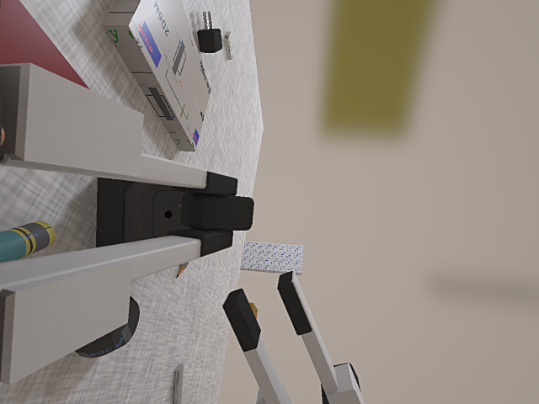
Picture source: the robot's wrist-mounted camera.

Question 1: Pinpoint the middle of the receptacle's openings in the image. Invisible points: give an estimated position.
(181, 214)
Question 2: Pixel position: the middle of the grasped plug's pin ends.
(194, 207)
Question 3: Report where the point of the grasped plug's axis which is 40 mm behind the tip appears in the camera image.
(228, 213)
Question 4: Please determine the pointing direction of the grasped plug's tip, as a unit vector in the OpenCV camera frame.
[-0.71, -0.08, 0.70]
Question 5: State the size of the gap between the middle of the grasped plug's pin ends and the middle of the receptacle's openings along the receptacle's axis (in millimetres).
12.3 mm
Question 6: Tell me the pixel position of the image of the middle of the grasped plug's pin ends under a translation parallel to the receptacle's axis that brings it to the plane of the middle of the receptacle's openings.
(183, 205)
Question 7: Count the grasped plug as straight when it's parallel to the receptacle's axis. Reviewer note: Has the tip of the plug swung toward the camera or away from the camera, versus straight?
The tip has swung 6° away from the camera.
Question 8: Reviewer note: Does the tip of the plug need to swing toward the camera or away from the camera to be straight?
The tip needs to swing 6° toward the camera.
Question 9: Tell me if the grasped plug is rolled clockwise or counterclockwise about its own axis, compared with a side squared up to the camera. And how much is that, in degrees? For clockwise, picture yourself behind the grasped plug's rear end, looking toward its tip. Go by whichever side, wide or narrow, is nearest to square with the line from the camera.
counterclockwise, 6°
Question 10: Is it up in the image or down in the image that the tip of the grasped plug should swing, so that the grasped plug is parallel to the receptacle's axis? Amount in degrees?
down, 1°
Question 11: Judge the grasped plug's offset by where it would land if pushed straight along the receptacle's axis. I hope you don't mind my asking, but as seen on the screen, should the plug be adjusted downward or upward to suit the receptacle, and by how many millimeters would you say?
Downward, 6.3 mm
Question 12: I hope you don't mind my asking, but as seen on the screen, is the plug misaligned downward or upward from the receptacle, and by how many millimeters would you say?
Upward, 6.3 mm
